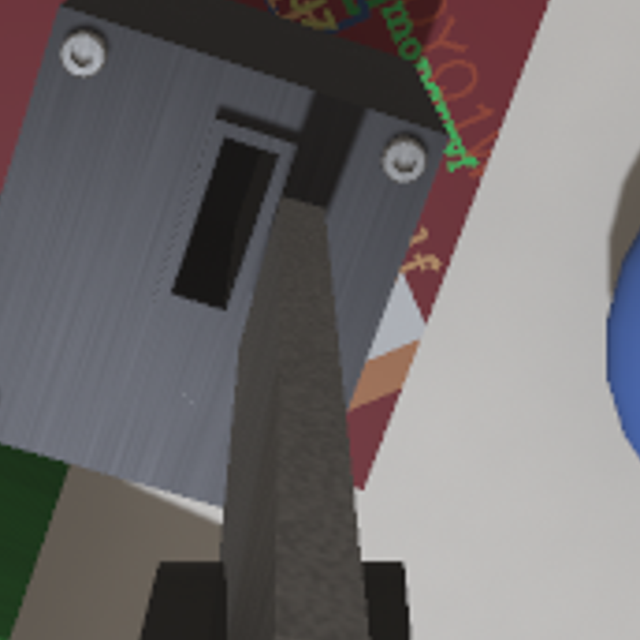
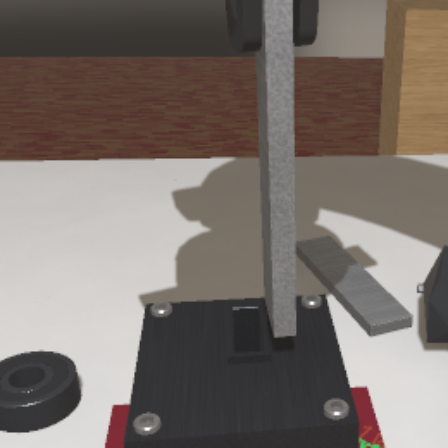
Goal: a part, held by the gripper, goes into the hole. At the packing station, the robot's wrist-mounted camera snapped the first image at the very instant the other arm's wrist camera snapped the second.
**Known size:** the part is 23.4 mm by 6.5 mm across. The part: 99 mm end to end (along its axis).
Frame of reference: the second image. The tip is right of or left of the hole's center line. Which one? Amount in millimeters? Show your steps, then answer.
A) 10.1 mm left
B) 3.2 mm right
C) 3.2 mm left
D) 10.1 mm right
Tip at (279, 316), hole at (247, 328)
Gap along the axis ≈ 5.6 mm
Pushed straight in, it lands at (280, 331)
Its miss has a component of 32.7 px right
Scale that way ≈ 3.25 px/mm
Offset = 32.7 / 3.25 = 10.1 mm
Final answer: D

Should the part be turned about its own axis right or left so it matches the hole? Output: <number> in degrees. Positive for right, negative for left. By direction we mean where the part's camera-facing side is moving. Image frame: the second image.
-3

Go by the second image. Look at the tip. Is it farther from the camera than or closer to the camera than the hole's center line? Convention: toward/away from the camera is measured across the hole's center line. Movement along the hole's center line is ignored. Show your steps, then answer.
The second image: tip at (279, 316), hole at (247, 328)
The first image: tip at (281, 277), hole at (224, 224)
Let g be the gap along the axis, d the offset away from the second image's camera, and s the offset to the right in the second image
s ≈ 10.1 mm
In the second image it looks 3.1 mm out along the axis: 0.84 g + 0.54 d - 0.01 s = 3.1
In the first image it looks 6.1 mm out along the axis: 0.32 g - 0.93 d + 0.18 s = 6.1
Solving: g = 5.5 mm, d = -2.7 mm
Final answer: closer

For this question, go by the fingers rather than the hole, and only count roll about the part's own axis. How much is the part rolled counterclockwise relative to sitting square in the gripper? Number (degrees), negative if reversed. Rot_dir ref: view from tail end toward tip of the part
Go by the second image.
-16

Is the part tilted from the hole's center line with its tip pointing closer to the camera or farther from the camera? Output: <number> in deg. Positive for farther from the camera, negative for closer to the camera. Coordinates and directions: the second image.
-1

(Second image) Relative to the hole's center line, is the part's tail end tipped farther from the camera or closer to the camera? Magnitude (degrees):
farther, 1°
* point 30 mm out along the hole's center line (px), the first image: (211, 302)
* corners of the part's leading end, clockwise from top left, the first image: (281, 196), (324, 207), (281, 356), (239, 346)
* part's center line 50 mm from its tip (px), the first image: (279, 444)
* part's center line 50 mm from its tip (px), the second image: (275, 157)
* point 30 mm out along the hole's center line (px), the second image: (242, 241)
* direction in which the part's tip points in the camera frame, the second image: [-0.03, 0.86, 0.51]
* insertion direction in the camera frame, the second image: [-0.03, 0.85, 0.52]
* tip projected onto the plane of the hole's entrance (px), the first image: (281, 263)

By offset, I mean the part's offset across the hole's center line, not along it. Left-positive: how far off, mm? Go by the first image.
-9.0 mm
